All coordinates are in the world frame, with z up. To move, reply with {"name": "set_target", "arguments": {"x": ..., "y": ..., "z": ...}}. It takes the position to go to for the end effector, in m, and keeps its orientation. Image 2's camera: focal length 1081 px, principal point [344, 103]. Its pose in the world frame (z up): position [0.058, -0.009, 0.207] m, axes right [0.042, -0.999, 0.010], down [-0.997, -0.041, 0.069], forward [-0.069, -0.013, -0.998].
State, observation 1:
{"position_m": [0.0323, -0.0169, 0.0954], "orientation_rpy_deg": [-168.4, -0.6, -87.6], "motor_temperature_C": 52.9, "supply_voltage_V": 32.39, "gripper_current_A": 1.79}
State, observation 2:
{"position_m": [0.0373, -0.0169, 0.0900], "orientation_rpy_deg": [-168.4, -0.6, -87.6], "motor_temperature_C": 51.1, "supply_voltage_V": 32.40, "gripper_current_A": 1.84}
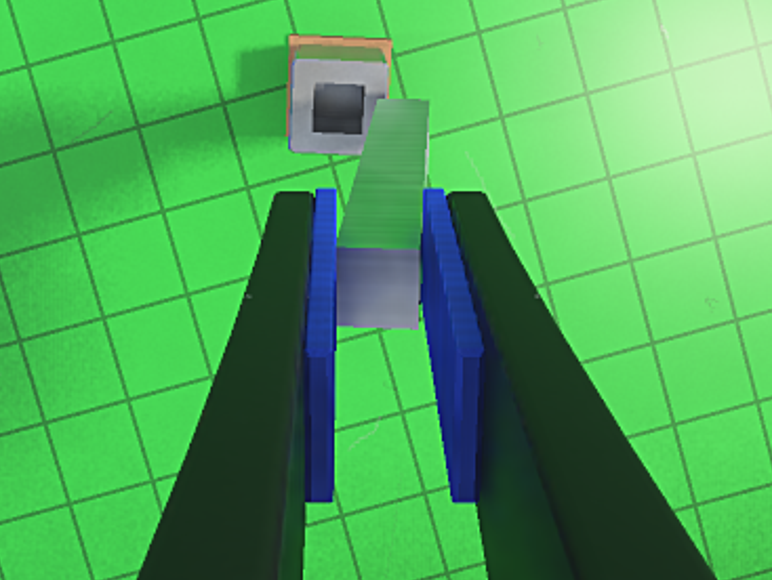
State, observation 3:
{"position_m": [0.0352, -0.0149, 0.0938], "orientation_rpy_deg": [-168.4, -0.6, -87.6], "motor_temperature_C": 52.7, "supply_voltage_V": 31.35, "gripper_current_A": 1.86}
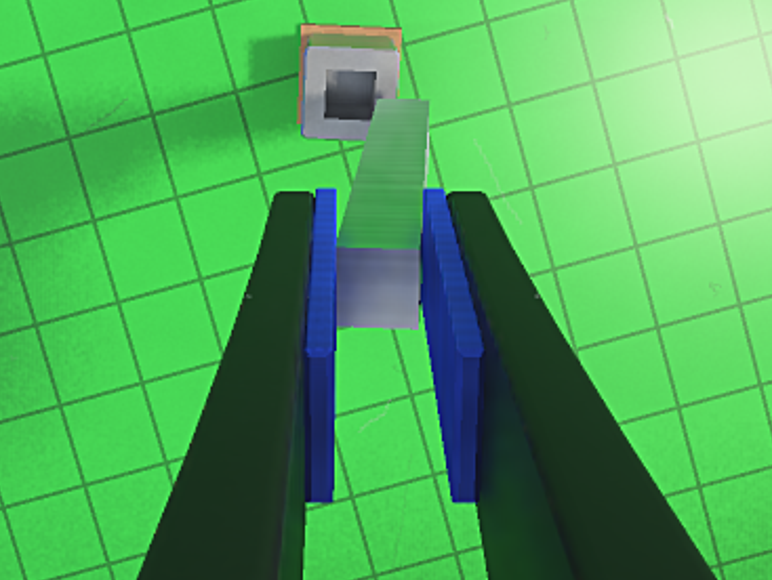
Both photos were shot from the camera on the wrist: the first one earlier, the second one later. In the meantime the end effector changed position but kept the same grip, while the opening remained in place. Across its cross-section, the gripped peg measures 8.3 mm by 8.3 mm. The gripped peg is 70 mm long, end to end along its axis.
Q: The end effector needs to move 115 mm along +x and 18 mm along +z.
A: {"name": "set_target", "arguments": {"x": 0.1502, "y": -0.0149, "z": 0.1118}}
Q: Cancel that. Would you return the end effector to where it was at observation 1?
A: {"name": "set_target", "arguments": {"x": 0.0323, "y": -0.0169, "z": 0.0954}}
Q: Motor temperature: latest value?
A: 52.7 C
